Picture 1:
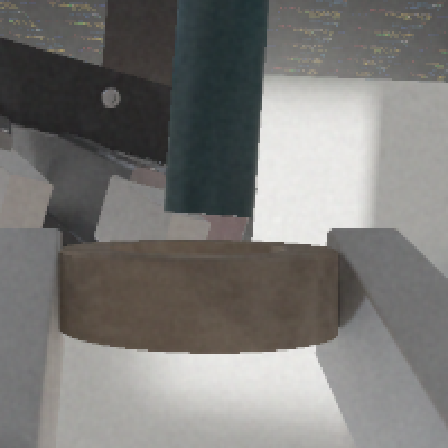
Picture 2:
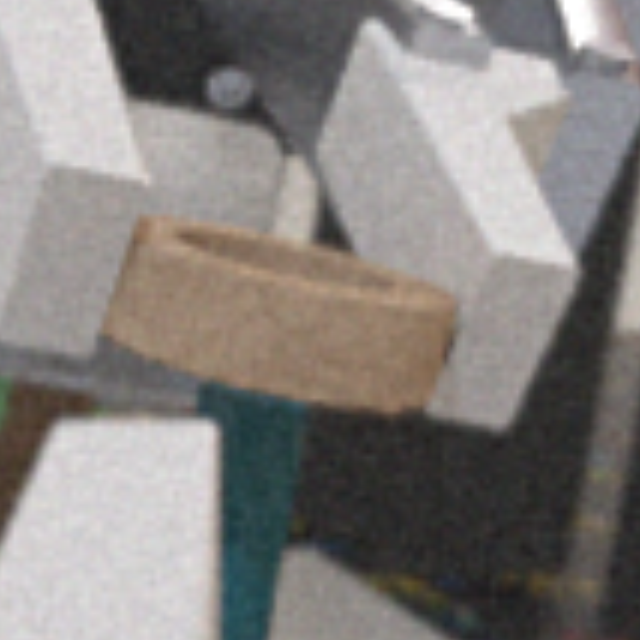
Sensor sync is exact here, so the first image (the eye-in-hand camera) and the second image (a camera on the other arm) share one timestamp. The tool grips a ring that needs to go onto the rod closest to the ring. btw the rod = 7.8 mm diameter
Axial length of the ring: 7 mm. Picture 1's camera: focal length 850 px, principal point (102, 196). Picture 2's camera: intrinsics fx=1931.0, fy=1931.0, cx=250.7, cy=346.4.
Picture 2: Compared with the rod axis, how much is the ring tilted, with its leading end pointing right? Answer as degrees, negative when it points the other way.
-4.4

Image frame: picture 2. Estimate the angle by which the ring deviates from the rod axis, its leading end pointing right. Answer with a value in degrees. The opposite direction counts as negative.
-4.4

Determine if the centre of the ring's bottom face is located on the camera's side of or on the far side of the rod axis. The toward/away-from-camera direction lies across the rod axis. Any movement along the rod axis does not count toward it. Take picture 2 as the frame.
Camera's side

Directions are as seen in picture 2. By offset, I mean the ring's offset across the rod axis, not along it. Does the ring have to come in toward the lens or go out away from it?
out
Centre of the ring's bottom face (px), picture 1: (196, 247)
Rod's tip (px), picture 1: (208, 214)
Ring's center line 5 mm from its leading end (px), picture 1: (196, 304)
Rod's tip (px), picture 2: (253, 394)
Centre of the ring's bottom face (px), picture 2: (259, 358)
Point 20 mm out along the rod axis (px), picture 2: (299, 108)
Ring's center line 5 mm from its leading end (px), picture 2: (276, 287)
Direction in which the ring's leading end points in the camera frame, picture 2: [-0.23, 0.96, 0.17]
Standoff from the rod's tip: 3.0 mm
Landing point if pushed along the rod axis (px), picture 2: (253, 400)
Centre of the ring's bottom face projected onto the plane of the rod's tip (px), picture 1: (199, 214)

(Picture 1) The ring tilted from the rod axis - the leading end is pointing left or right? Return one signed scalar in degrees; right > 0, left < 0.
-3.9
